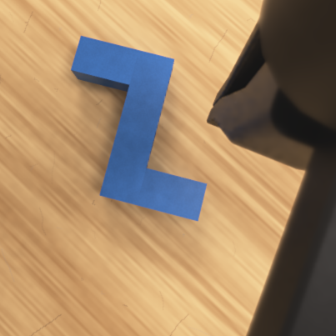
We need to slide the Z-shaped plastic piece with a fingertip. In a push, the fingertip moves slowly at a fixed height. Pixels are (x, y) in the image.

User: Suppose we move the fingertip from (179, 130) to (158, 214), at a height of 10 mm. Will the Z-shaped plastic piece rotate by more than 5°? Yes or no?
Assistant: Yes
